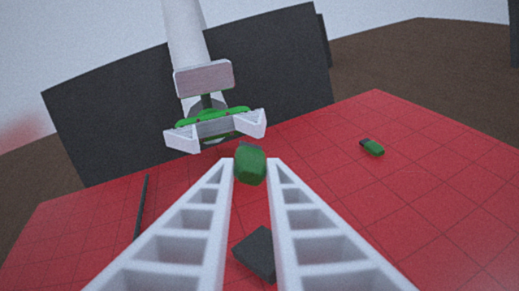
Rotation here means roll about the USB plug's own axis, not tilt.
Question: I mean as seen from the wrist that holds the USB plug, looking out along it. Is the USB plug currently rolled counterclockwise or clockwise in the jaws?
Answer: Clockwise

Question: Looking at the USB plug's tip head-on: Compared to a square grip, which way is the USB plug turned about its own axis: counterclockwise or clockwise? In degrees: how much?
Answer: Counterclockwise, 16 degrees
